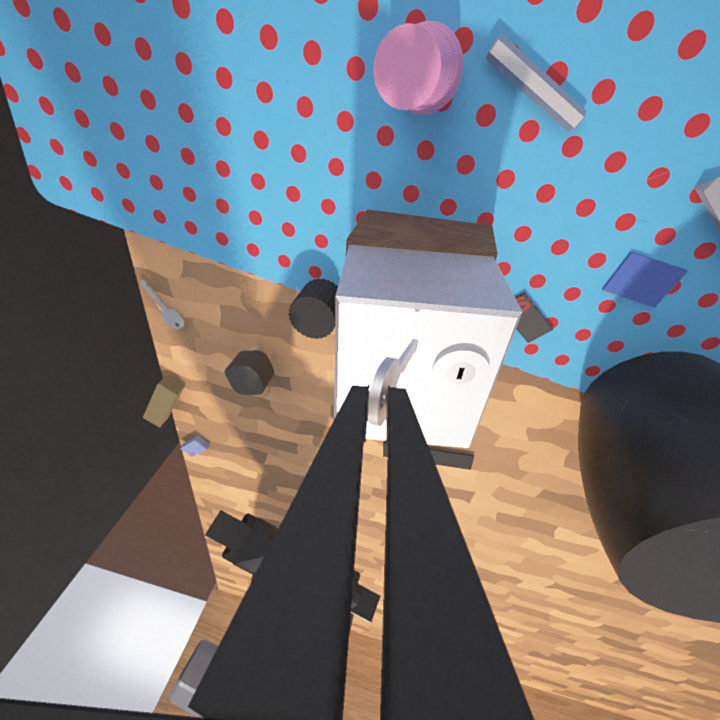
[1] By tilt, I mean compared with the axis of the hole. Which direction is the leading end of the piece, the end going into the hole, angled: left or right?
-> right
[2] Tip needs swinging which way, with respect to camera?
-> Toward the camera.
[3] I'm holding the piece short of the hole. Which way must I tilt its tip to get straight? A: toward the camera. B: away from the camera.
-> A
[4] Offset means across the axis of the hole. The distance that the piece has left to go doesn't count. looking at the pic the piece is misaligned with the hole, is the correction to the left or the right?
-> to the right
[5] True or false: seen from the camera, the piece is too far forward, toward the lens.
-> True
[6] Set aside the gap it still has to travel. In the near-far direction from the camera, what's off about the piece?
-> It's too near the camera.
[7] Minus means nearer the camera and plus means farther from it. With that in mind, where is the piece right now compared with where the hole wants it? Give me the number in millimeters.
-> -23.3 mm
